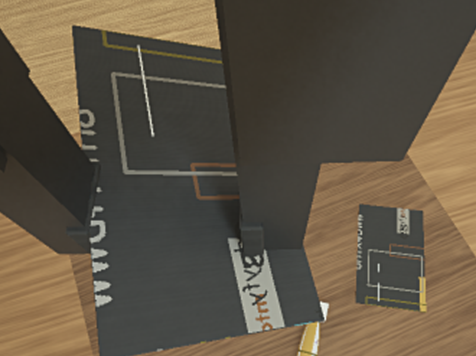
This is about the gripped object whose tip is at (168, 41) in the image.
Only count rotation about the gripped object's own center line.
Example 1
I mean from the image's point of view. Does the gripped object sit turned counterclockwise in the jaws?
no

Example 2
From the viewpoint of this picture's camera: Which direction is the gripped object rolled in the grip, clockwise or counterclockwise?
clockwise
